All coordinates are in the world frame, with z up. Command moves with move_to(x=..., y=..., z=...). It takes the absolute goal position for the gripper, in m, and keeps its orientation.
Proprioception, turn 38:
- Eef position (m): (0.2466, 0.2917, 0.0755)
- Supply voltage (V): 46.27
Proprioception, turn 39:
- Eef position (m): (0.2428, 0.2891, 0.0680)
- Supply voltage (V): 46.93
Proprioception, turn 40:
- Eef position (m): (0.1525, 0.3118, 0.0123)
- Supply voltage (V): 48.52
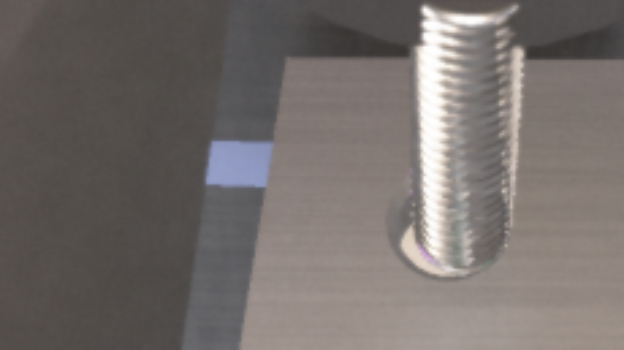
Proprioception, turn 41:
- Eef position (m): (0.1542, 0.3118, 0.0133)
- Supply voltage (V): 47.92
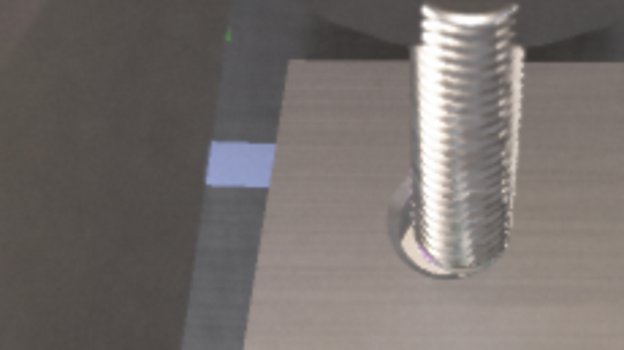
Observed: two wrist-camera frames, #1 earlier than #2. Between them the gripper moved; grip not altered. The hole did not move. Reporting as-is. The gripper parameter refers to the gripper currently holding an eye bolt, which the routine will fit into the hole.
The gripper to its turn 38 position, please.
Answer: move_to(x=0.2466, y=0.2917, z=0.0755)
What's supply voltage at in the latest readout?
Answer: 47.92 V
